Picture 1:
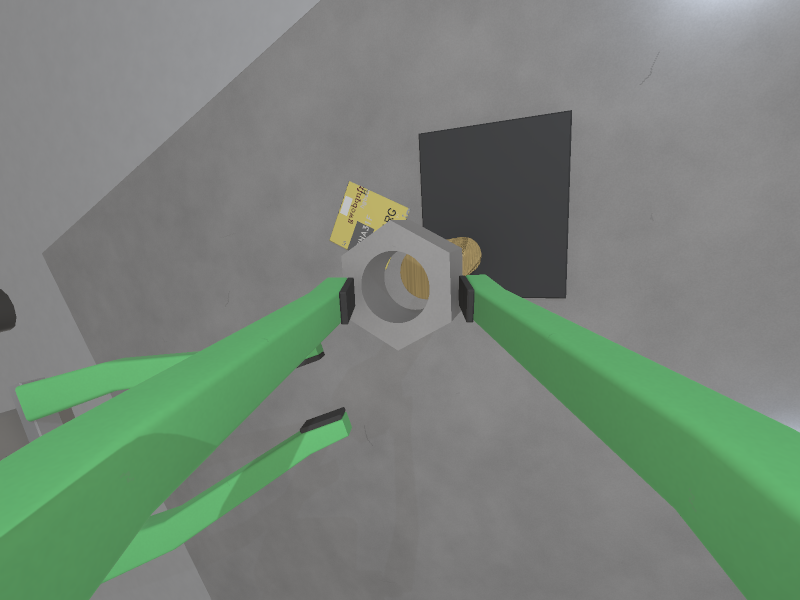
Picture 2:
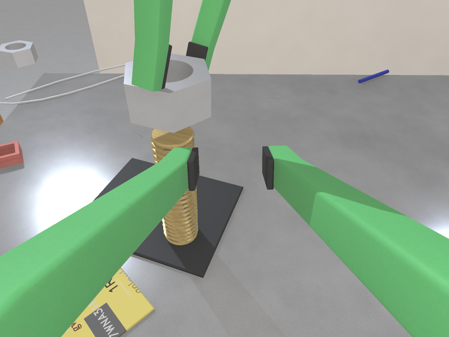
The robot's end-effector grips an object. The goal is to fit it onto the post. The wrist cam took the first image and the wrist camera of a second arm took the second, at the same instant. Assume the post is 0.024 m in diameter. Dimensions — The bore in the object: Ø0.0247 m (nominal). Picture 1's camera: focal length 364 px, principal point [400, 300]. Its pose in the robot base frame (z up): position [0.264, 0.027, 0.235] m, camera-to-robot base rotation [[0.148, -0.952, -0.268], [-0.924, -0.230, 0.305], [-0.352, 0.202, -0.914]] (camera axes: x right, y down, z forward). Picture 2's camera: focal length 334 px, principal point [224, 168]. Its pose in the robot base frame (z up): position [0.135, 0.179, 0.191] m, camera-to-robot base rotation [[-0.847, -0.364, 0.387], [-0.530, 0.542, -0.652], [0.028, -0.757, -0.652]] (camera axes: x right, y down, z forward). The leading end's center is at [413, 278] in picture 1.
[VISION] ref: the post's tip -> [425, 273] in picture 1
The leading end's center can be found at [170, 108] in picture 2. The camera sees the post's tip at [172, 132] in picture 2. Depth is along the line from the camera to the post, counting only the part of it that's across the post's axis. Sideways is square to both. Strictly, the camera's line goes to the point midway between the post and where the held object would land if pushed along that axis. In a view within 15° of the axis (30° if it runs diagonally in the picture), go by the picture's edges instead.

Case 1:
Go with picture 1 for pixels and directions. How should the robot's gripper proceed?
It's lined up and straight, so push it straight on.

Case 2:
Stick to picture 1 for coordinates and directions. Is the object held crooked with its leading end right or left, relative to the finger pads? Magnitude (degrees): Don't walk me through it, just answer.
right, 20°
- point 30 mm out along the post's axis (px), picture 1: [400, 284]
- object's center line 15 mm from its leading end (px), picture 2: [167, 81]
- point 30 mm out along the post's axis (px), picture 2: [167, 81]
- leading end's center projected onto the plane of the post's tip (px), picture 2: [172, 133]
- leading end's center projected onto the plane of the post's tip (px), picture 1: [424, 273]

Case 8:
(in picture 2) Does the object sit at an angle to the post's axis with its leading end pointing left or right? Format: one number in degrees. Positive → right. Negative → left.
0
